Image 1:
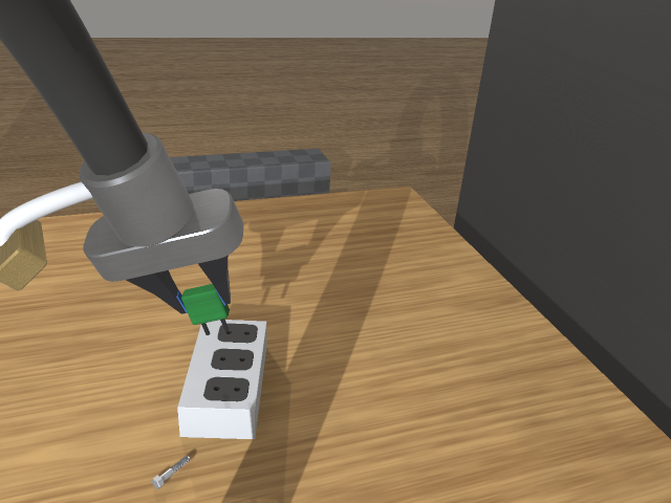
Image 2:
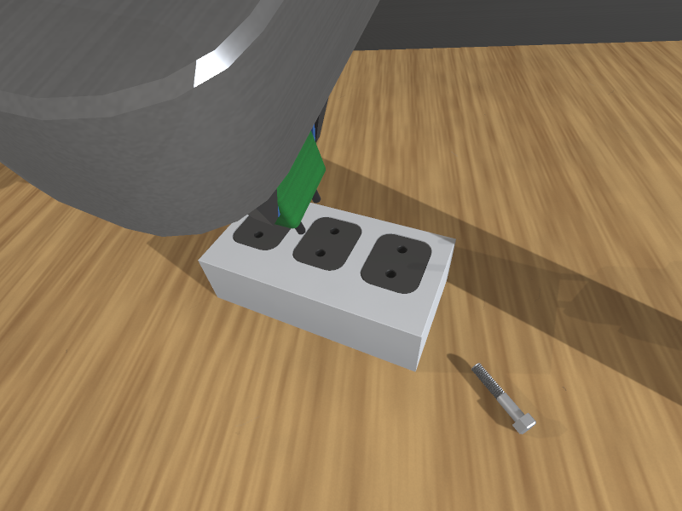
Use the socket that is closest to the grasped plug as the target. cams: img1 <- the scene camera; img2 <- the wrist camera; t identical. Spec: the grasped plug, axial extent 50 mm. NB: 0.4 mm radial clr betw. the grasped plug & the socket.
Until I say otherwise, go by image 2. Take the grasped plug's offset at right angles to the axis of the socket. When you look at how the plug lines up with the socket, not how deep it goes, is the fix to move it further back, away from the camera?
Yes

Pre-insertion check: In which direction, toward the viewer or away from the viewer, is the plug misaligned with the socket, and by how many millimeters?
Toward the viewer, 11.6 mm

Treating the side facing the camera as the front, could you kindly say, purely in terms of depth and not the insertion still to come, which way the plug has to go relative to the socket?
Toward the back

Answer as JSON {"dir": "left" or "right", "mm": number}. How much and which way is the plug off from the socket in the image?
{"dir": "left", "mm": 7.6}

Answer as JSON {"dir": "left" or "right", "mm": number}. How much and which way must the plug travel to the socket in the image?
{"dir": "right", "mm": 7.6}

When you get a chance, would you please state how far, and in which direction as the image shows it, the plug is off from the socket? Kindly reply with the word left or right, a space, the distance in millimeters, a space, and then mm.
left 7.6 mm

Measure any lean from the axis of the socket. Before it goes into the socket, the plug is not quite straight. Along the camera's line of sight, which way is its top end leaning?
Toward the camera

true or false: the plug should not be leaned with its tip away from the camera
true

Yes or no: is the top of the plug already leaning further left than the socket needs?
yes
